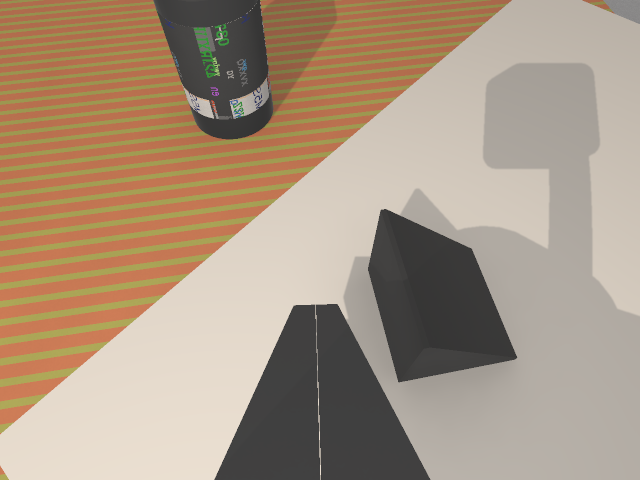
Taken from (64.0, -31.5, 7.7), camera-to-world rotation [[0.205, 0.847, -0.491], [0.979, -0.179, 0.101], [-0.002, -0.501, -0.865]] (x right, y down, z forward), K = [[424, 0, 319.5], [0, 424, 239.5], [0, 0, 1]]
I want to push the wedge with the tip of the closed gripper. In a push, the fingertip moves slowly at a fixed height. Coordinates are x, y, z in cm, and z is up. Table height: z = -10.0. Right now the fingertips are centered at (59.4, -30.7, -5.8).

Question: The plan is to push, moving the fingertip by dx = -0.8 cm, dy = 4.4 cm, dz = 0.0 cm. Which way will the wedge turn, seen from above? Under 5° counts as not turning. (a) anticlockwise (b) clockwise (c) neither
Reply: c

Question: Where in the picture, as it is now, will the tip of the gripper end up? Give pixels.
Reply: (434, 275)

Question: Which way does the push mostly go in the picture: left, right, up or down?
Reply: right

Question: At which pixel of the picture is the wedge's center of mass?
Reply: (429, 300)

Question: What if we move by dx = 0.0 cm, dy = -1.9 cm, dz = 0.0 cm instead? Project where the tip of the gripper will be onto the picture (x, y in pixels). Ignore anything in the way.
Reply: (260, 332)

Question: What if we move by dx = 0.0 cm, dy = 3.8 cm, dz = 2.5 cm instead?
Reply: (444, 266)
